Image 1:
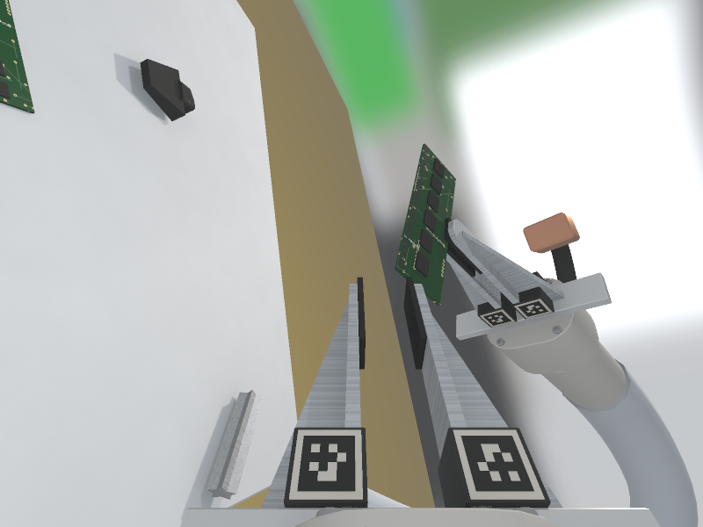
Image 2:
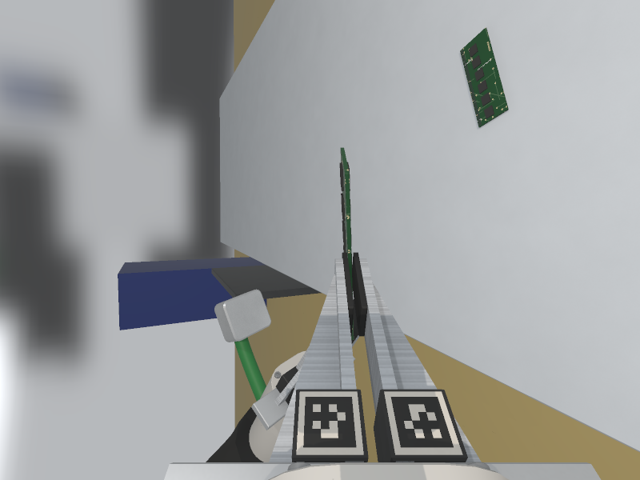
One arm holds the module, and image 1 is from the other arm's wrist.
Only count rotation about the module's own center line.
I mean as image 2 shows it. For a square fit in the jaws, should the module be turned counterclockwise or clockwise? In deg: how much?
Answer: clockwise, 4.3 degrees
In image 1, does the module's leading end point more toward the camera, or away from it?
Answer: toward
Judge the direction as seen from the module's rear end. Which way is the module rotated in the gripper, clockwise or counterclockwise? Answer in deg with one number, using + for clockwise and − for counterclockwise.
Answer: -4.3
